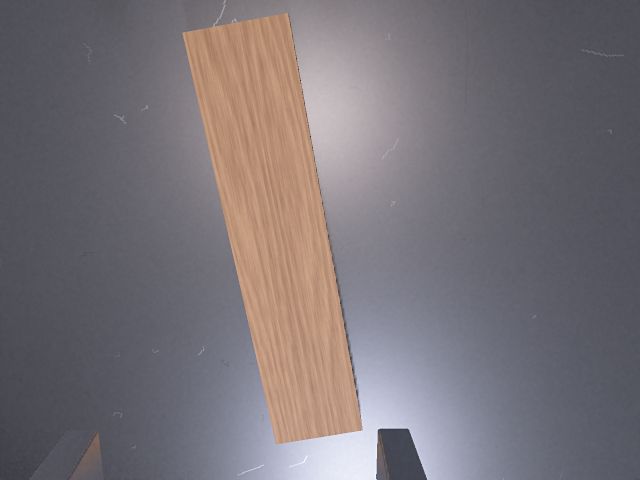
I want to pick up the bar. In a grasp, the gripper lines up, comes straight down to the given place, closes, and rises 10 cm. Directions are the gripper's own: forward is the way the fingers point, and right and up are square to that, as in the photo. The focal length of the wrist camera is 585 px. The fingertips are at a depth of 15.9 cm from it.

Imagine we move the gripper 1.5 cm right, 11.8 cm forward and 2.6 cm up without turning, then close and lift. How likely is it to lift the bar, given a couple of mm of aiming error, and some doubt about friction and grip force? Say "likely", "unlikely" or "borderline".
borderline

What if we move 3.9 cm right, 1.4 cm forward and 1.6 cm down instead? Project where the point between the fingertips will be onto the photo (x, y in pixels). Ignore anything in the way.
[375, 470]

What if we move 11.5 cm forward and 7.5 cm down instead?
[272, 441]

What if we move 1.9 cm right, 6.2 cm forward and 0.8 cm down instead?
[310, 370]

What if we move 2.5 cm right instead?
[332, 455]

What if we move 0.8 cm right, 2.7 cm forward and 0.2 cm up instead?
[275, 396]

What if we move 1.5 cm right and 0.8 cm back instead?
[294, 473]

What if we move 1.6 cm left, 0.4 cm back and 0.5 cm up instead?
[176, 447]
